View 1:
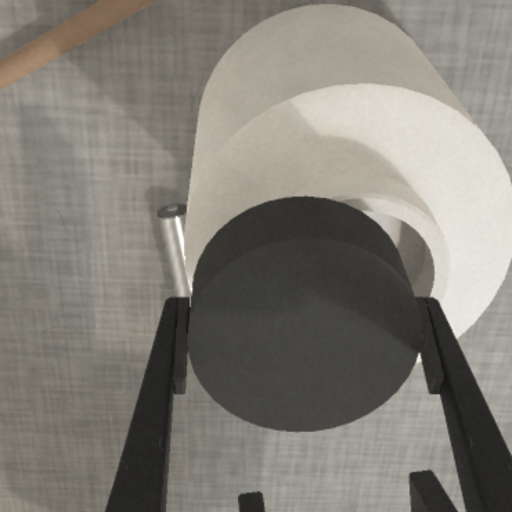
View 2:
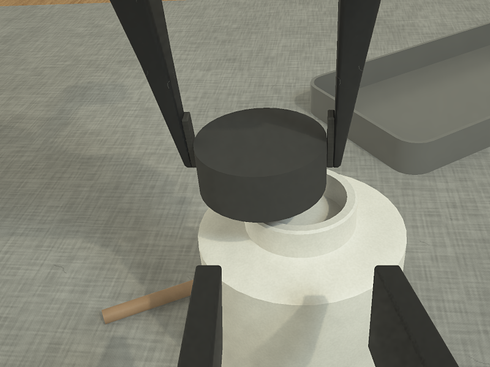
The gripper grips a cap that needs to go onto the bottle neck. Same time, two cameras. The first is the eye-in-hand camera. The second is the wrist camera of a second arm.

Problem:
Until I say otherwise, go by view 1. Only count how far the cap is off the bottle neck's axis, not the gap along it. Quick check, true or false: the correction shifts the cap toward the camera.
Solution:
False

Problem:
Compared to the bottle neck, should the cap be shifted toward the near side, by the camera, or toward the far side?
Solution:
Toward the far side, 2.9 mm.

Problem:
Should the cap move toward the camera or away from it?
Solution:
away

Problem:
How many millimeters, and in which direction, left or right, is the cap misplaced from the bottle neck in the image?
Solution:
12.1 mm, left

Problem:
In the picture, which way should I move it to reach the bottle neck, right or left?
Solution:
right
